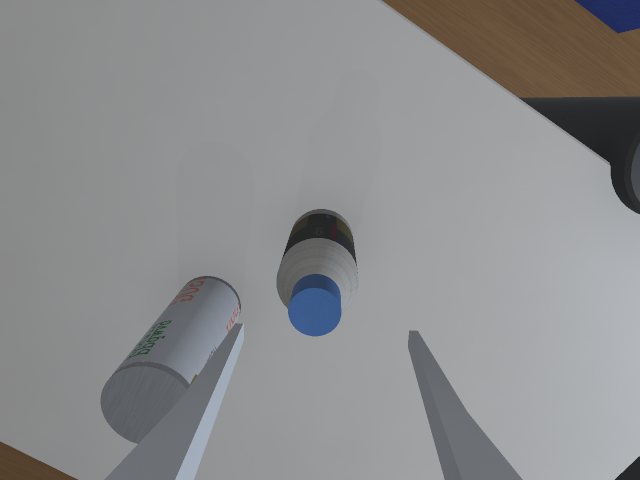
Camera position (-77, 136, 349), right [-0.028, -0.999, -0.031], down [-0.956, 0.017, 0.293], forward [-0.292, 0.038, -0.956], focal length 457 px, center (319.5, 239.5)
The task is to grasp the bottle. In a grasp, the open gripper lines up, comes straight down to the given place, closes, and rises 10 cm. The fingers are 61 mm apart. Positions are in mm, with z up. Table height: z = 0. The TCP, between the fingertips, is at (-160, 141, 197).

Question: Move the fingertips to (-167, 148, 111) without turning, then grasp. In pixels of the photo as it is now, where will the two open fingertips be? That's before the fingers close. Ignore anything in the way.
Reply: (262, 268) and (372, 272)

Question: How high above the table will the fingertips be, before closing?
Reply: 111 mm

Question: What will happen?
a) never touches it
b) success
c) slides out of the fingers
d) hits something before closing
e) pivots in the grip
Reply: c
